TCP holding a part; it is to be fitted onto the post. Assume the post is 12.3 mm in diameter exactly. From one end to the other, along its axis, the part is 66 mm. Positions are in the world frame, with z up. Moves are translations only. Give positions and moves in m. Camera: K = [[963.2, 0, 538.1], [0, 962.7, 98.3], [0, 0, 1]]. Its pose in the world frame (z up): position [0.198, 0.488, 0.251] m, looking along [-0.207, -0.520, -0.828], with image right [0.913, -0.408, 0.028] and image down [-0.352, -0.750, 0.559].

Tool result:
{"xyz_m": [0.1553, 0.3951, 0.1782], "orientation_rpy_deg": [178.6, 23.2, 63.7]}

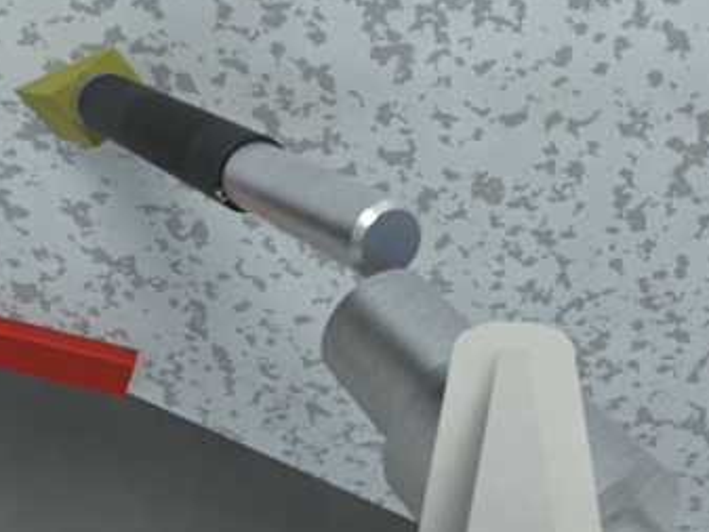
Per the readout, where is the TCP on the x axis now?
0.1553
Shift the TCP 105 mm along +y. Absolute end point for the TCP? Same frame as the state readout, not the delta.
[0.1553, 0.5001, 0.1782]
